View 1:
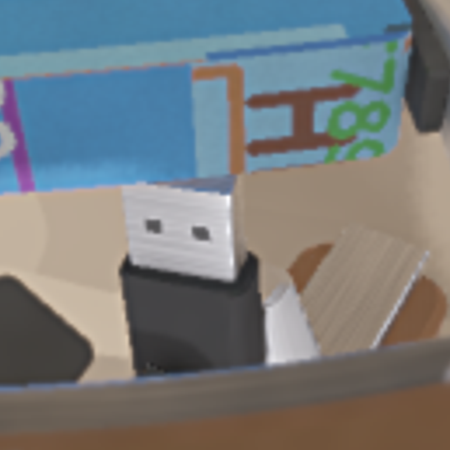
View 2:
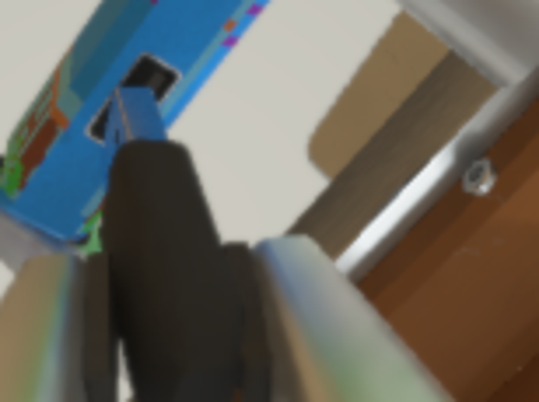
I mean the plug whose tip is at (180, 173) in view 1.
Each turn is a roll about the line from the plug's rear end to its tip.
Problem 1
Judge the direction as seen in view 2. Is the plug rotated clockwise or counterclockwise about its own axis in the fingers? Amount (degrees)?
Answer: clockwise, 15.0 degrees

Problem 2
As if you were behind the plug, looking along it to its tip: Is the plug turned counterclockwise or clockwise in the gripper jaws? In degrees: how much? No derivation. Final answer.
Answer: clockwise, 15.0 degrees
